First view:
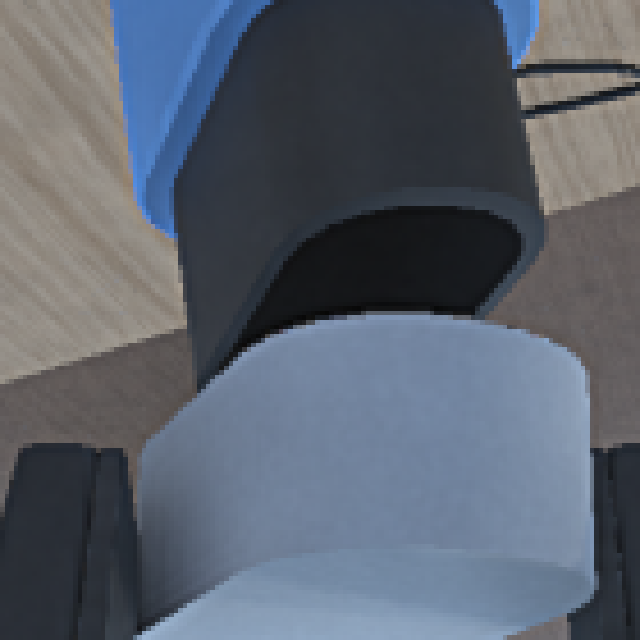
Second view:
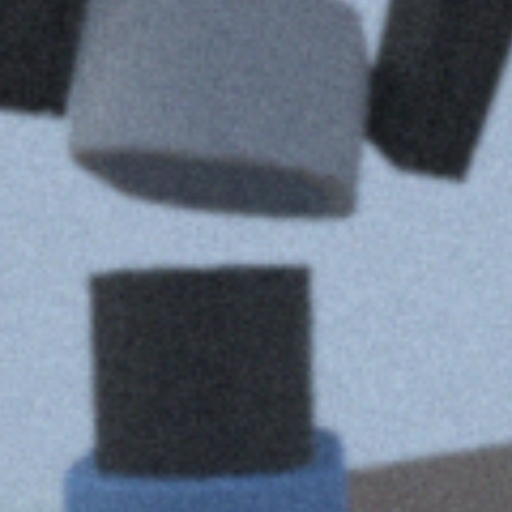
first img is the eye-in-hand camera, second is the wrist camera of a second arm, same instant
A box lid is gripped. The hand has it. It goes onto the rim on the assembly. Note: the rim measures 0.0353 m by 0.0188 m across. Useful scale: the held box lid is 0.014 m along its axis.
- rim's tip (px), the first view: x=361, y=320
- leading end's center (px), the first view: x=349, y=422
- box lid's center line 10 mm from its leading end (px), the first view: x=349, y=560
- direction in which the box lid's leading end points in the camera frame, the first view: [0.00, -0.96, 0.27]
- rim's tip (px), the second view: x=207, y=269
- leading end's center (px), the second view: x=221, y=190
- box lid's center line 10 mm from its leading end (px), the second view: x=232, y=80
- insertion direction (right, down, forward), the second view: [0.02, 1.00, 0.09]
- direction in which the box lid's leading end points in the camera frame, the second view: [-0.10, 1.00, -0.01]
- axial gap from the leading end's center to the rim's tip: 7 mm
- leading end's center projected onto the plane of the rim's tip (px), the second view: x=224, y=268
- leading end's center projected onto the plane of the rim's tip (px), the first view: x=334, y=331
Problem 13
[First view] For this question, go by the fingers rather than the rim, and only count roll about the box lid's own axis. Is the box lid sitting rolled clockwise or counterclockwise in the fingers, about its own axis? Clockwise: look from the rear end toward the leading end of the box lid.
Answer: clockwise
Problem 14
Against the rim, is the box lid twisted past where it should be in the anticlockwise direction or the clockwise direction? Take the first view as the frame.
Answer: clockwise
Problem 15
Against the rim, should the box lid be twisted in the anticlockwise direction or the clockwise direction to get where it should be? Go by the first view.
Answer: anticlockwise
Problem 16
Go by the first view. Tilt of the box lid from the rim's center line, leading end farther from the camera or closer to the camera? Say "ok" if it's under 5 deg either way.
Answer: ok
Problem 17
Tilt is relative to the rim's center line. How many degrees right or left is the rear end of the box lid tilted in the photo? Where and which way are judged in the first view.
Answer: 8.8° left.
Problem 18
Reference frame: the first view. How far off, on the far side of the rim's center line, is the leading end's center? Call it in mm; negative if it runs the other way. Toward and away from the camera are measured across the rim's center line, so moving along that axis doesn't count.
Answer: 1
